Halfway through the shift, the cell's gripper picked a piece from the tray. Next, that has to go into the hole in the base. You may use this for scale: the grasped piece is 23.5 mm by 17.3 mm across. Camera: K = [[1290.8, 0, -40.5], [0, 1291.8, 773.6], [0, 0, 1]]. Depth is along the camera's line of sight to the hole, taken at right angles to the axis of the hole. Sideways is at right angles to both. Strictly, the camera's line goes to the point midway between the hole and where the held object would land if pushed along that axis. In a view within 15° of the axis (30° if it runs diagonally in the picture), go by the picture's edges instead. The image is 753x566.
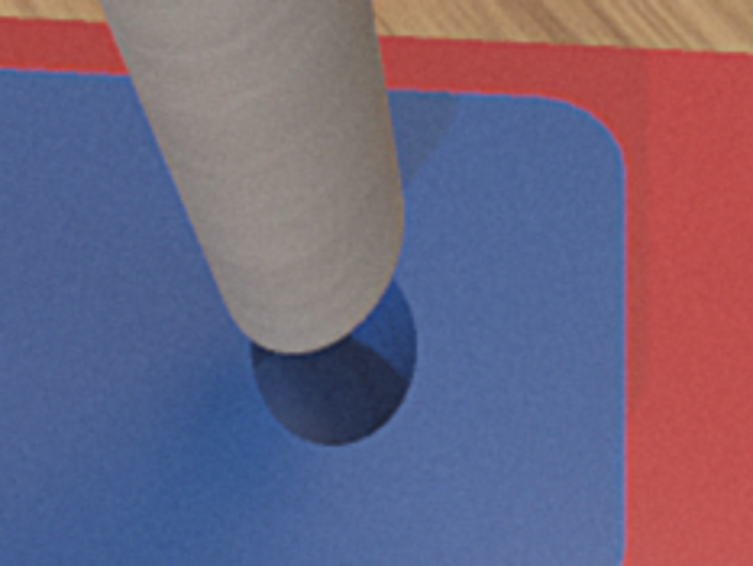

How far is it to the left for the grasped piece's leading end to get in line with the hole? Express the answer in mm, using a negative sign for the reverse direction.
-5.6
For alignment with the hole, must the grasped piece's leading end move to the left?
No
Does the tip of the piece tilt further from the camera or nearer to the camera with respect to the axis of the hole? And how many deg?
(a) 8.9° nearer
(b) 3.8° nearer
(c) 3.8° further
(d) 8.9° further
d
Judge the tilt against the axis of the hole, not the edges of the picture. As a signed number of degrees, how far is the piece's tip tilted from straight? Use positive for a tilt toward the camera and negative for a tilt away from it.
-8.9°
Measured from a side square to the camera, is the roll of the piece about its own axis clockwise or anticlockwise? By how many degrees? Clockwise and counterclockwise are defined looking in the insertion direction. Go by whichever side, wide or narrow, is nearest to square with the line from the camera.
Clockwise, 16.6°
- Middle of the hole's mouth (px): (333, 346)
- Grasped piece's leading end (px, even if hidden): (310, 244)
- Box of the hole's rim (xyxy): [251, 250, 417, 445]
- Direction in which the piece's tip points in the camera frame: [0.40, 0.19, 0.90]
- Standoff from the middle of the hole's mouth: 16.6 mm
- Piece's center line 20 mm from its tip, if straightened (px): (359, 86)
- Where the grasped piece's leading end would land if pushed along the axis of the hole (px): (279, 341)
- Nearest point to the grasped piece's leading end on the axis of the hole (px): (371, 248)
